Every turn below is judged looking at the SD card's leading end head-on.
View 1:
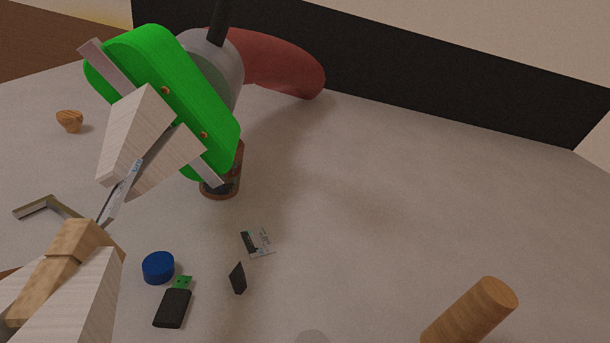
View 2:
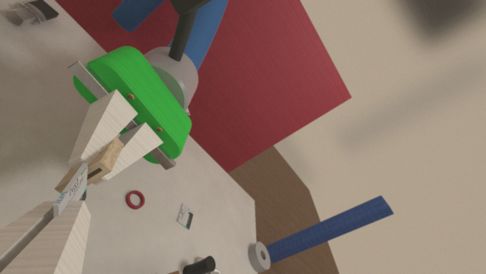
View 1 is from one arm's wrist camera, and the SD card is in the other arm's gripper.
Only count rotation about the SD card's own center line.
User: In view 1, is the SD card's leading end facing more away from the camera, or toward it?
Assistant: toward
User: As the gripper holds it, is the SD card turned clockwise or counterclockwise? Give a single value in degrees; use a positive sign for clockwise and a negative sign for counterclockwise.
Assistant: -15
